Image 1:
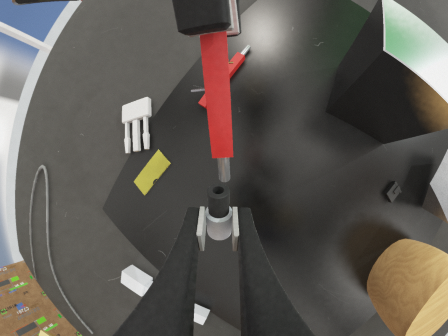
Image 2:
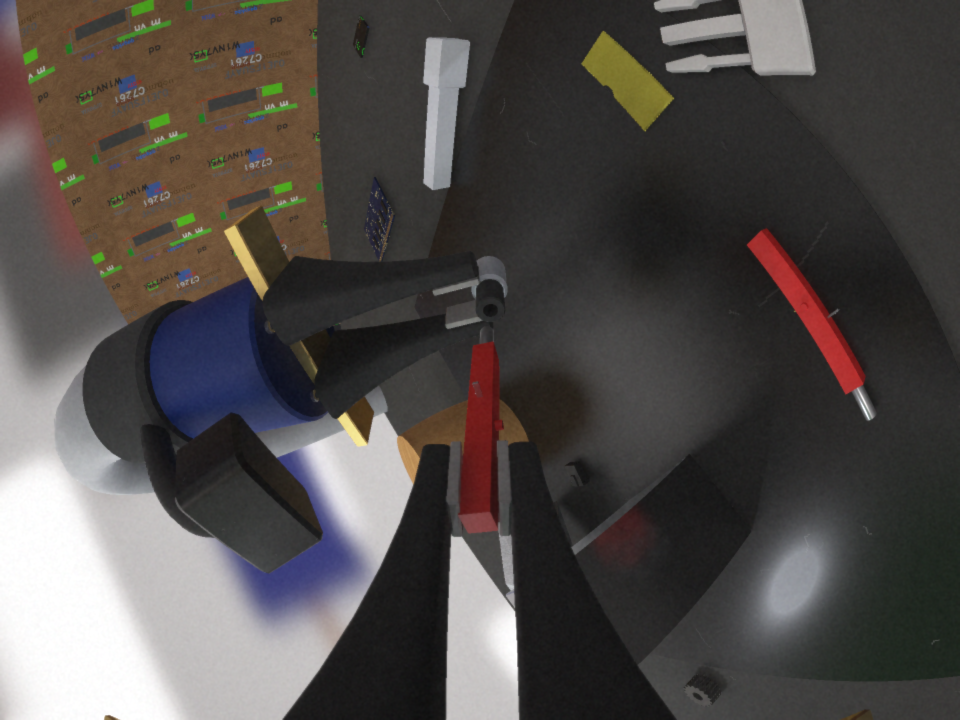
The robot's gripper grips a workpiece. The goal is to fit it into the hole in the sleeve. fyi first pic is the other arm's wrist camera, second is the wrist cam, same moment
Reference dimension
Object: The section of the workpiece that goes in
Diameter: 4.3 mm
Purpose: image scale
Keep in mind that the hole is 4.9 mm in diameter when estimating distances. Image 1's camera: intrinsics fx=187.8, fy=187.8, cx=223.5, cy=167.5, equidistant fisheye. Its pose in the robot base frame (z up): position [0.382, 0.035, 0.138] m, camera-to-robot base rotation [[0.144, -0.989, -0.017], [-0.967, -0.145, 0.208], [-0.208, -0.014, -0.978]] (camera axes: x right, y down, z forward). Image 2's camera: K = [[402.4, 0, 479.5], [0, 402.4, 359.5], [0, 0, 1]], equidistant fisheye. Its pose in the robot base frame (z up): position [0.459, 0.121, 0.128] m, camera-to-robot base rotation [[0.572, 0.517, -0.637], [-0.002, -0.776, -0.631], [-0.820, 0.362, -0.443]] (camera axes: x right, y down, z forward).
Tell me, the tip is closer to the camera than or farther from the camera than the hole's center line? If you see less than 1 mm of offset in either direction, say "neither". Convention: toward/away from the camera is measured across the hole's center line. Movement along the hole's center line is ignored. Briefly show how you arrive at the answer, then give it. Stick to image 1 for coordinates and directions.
Image 1: tip at (224, 178), hole at (218, 190)
Image 2: tip at (487, 331), hole at (490, 310)
Let g be the gap along the axis, d the offset away from image 1's camera, and s the offset to the right in image 1
s ≈ 2.6 mm
In image 1 it looks 4.3 mm out along the axis: 0.75 g + 0.66 d - 0.01 s = 4.3
In image 2 it looks -1.4 mm across the axis (right is positive): 0.98 d + 0.22 s = -1.4
Solving: g = 7.5 mm, d = -2.0 mm
=> closer
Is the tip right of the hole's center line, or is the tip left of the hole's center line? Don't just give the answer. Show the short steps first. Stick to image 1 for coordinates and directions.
Tip at (224, 178), hole at (218, 190)
Gap along the axis ≈ 7.5 mm
Pushed straight in, it lands at (224, 193)
Its miss has a component of 6.4 px right
Scale that way ≈ 2.43 px/mm
Offset = 6.4 / 2.43 = 2.6 mm
=> right
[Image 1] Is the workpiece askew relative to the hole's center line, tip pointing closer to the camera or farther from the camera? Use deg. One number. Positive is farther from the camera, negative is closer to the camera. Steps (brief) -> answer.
Tip at (224, 178)
30 mm back along its center line: (218, 101)
If it were straight, that would be at (224, 100)
The difference has a component of 0.6 px closer to the camera
At about 0.8 px/mm, that's 0.6 / 0.8 = 0.7 mm
Its rear end leans asin(0.7 / 30) = 1° that way, so its tip points farther from the camera
=> 1
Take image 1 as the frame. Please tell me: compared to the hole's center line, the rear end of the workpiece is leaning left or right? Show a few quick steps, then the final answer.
Tip at (224, 178)
30 mm back along its center line: (218, 101)
If it were straight, that would be at (224, 100)
The difference has a component of 6.2 px left
At about 3.31 px/mm, that's 6.2 / 3.31 = 1.9 mm
Its rear end leans asin(1.9 / 30) = 4° that way, so its tip points right
=> left
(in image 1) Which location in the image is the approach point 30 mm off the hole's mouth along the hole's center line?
(216, 121)
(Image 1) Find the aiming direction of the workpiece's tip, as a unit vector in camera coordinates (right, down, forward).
[0.06, 0.80, 0.59]
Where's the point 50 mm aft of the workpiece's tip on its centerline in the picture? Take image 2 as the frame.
(481, 457)
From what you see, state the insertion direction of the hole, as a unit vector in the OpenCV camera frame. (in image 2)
[0.00, -0.63, 0.78]
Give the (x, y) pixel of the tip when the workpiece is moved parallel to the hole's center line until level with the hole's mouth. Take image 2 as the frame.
(486, 318)
